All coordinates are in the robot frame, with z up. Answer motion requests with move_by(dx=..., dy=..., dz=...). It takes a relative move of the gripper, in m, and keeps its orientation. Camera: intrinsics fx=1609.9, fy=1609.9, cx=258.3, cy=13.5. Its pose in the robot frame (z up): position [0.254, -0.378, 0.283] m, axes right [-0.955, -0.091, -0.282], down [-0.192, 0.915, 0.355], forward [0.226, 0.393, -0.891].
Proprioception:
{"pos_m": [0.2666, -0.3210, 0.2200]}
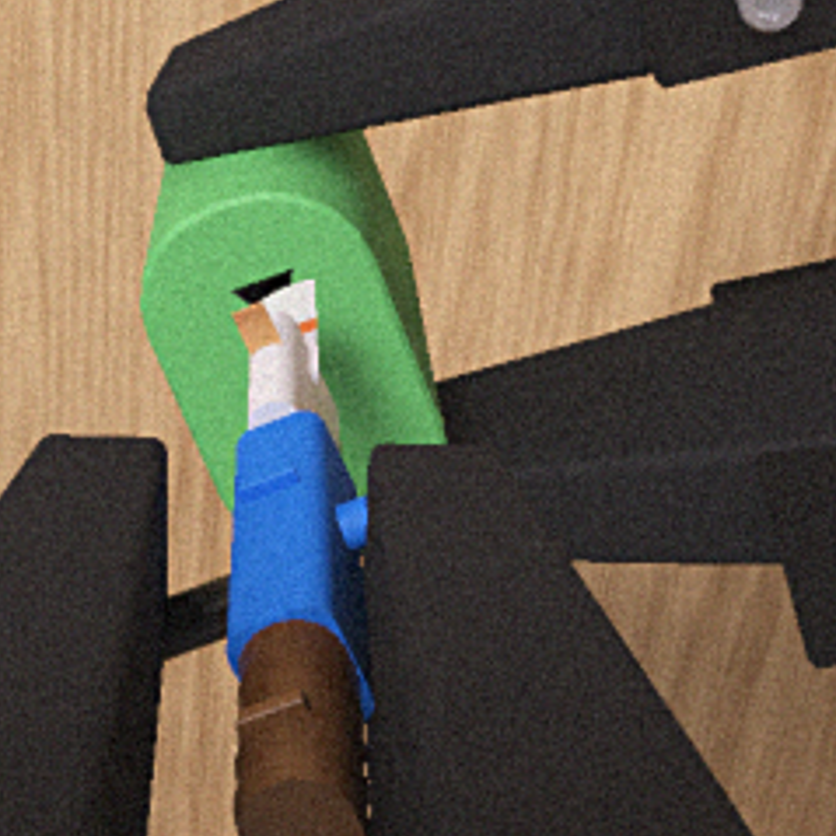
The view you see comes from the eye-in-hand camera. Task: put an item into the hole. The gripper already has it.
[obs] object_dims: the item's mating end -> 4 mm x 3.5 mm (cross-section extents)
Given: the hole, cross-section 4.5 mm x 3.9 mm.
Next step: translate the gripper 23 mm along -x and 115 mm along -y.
move_by(dx=-0.0230, dy=-0.1150, dz=0.0000)
